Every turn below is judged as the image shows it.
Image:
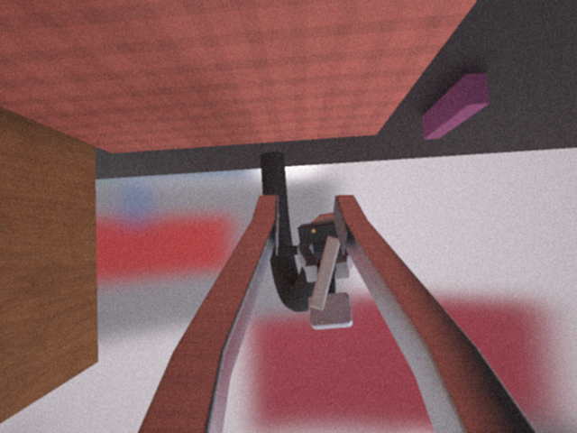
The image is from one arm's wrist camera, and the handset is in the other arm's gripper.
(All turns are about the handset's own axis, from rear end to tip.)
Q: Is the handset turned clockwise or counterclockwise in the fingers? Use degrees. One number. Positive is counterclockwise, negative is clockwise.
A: -22
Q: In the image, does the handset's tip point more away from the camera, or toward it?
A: toward
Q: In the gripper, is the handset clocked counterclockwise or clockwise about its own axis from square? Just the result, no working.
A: clockwise
